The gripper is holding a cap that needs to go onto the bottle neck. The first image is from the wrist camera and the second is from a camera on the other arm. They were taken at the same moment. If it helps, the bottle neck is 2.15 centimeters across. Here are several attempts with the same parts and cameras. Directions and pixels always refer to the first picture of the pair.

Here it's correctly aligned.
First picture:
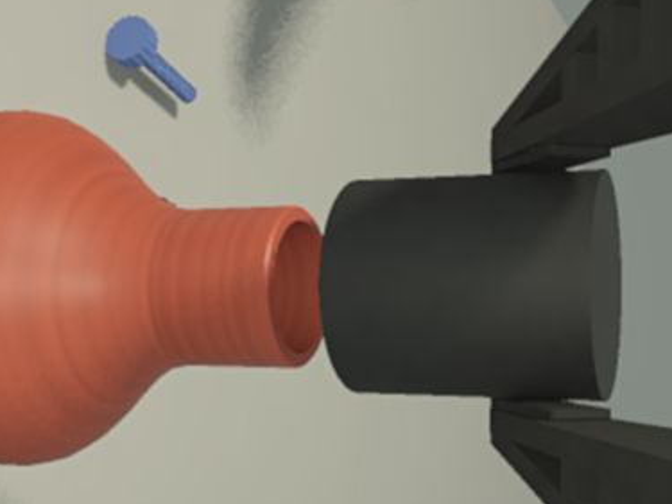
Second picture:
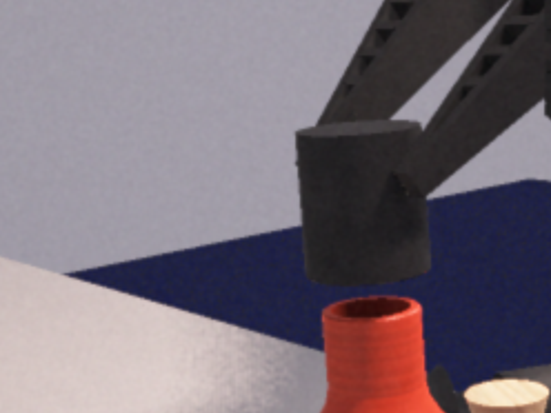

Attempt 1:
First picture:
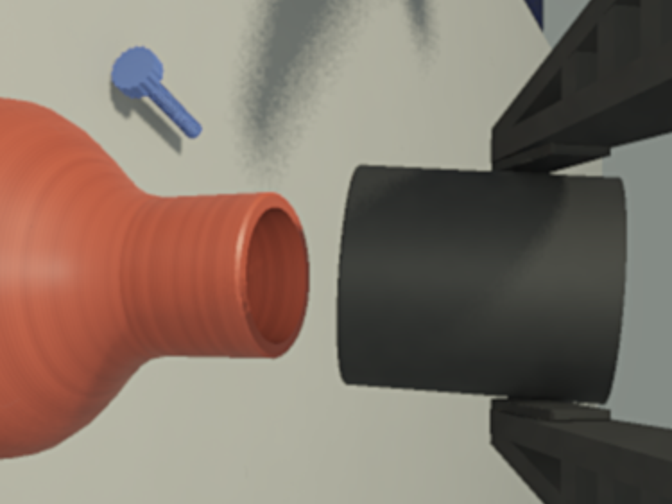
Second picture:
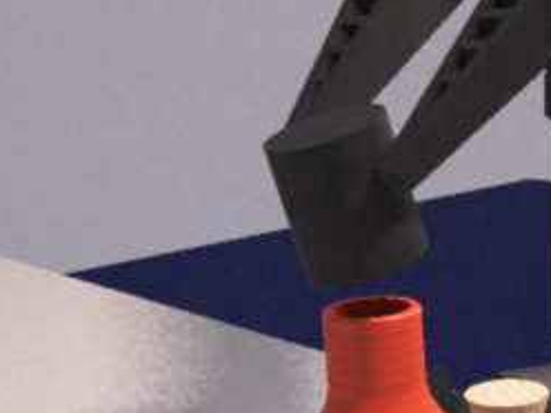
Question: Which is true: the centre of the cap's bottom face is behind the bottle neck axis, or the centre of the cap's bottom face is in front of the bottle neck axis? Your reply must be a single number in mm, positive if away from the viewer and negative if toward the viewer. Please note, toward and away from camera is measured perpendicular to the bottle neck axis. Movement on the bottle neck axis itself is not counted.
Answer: 0
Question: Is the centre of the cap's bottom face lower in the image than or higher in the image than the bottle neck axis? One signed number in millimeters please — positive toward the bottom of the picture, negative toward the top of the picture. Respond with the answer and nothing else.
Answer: 0
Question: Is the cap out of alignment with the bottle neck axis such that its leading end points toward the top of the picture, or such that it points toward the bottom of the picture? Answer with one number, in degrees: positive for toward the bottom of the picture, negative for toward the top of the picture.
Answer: -4
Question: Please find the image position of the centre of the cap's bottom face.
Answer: (352, 274)

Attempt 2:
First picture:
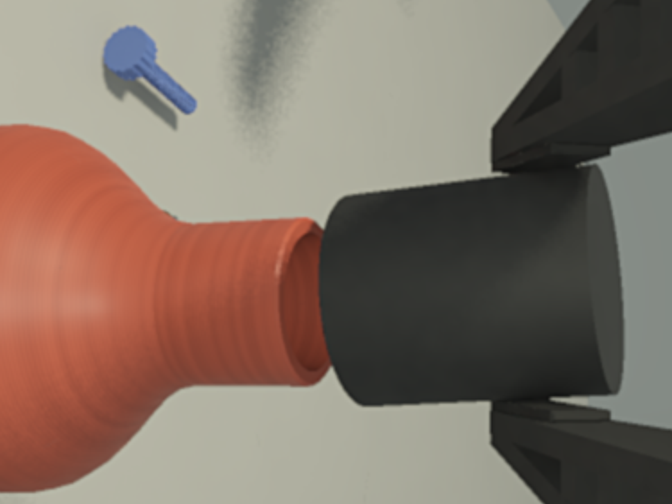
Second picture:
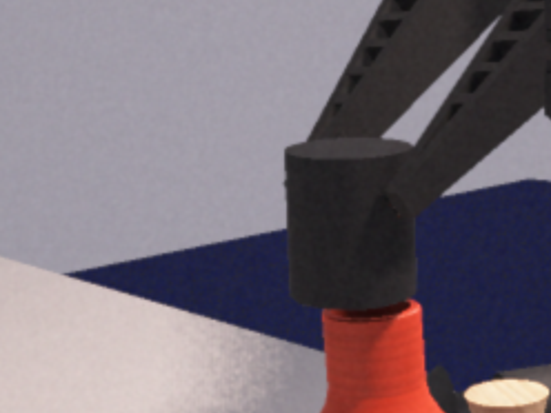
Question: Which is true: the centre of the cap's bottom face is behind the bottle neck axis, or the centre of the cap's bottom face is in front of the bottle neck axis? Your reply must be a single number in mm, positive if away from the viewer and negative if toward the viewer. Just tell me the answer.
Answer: 5
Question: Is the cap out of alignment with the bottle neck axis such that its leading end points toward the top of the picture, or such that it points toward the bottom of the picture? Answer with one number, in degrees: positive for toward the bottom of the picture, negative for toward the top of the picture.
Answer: 3
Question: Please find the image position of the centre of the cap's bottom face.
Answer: (358, 300)
